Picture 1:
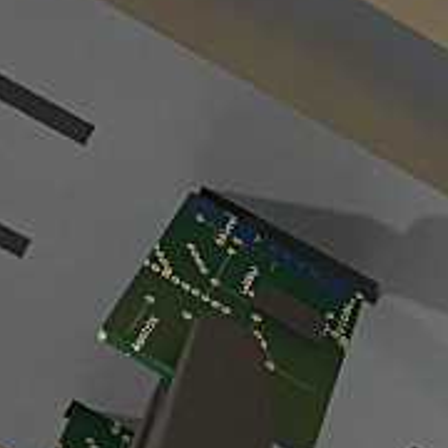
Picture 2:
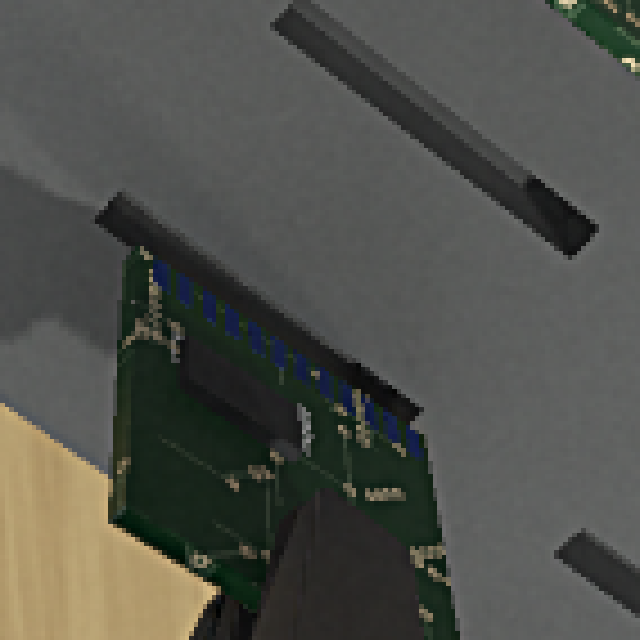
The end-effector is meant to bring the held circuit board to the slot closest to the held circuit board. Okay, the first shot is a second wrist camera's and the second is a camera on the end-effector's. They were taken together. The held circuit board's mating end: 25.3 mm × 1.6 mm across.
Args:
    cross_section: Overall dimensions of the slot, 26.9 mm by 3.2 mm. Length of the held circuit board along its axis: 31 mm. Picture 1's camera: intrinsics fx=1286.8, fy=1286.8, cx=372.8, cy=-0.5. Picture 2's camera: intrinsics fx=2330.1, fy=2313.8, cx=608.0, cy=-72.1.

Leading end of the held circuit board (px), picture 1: (275, 247)
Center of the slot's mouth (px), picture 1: (289, 246)
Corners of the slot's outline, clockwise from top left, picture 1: (202, 185), (387, 287), (374, 306), (191, 205)
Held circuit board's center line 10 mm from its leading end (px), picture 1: (255, 289)
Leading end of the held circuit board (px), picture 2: (277, 349)
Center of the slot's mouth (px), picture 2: (261, 317)
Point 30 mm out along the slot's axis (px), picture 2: (224, 569)
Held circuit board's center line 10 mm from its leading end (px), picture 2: (283, 427)
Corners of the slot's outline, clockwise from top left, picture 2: (121, 188), (423, 409), (394, 439), (92, 220)
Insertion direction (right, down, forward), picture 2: [-0.07, -0.33, 0.94]
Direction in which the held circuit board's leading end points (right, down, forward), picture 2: [-0.17, -0.34, 0.93]
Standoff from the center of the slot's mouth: 2.2 mm
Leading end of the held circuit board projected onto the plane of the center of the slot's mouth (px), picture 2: (279, 334)
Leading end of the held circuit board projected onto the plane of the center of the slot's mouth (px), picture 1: (277, 238)
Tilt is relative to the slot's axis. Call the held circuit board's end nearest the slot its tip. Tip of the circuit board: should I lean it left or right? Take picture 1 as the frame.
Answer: Left.
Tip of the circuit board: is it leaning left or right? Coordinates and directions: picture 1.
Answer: Right.
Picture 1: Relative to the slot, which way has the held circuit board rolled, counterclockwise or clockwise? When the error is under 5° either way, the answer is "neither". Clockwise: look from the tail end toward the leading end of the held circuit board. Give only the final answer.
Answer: neither
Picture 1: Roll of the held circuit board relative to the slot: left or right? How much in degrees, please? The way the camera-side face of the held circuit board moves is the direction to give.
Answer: 0°
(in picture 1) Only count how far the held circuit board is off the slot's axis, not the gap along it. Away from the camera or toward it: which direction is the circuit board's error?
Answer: Toward the camera.
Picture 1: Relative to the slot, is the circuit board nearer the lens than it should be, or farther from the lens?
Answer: Nearer
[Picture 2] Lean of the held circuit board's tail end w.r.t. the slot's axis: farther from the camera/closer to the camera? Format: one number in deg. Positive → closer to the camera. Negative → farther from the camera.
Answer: 0
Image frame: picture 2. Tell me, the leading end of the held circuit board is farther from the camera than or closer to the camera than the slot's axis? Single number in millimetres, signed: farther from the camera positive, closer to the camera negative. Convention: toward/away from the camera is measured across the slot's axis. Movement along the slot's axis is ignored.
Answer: +1.2
